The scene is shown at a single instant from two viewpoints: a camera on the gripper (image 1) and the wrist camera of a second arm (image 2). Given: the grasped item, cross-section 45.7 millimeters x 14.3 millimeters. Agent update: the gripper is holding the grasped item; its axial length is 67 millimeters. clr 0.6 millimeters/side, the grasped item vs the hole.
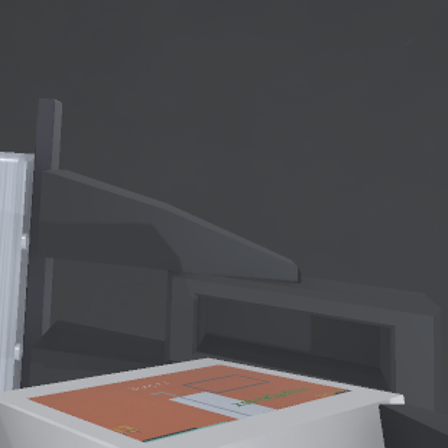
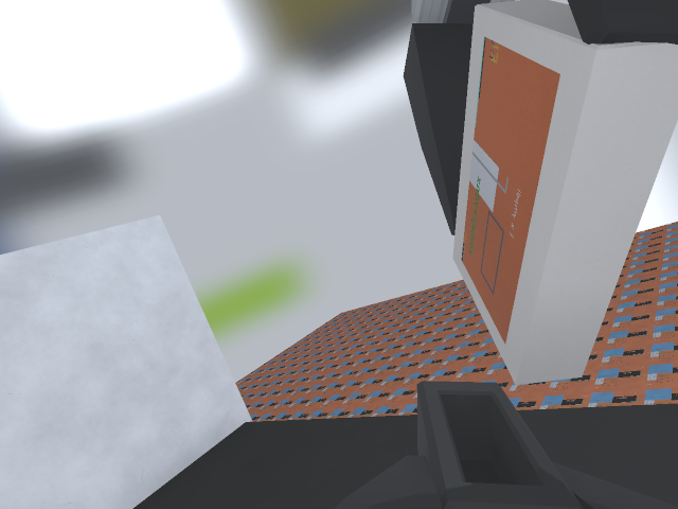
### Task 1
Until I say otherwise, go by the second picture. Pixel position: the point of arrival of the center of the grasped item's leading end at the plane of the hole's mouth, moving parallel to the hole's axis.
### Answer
(505, 424)

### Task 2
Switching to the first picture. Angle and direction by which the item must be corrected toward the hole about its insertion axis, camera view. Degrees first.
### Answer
9° clockwise

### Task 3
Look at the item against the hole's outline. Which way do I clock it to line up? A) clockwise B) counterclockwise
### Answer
A

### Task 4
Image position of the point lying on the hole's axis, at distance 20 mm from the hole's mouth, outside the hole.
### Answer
(287, 362)

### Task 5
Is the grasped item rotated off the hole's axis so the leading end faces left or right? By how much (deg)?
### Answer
right, 32°

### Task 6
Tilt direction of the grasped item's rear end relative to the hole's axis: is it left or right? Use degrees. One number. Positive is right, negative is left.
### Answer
-32

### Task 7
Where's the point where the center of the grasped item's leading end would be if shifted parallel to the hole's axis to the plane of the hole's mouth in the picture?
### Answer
(296, 368)

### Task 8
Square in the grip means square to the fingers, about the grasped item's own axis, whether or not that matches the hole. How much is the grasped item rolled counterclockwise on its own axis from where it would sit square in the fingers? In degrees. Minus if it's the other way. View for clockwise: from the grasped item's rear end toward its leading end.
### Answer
1

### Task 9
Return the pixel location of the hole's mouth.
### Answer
(287, 341)

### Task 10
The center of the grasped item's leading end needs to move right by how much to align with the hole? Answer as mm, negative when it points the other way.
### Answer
-2

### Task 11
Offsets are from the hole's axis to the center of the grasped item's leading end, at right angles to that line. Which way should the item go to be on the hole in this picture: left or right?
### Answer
left

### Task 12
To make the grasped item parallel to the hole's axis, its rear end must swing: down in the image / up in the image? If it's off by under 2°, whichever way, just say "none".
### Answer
down

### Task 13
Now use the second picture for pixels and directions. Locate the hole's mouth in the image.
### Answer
(481, 427)

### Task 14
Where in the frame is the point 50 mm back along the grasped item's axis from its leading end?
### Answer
(543, 115)

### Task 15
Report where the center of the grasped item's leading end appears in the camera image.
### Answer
(506, 308)

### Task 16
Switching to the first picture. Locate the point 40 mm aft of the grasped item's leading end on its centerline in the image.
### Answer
(171, 441)

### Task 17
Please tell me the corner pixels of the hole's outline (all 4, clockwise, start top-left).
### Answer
(197, 296), (391, 328), (391, 392), (195, 352)

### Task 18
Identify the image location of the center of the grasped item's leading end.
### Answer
(297, 408)

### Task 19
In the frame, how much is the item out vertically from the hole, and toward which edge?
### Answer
7 mm, toward the bottom edge

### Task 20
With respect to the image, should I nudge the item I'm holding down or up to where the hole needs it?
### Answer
up

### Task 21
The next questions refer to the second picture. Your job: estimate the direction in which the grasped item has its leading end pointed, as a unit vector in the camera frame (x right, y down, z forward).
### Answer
[0.07, 0.81, 0.57]
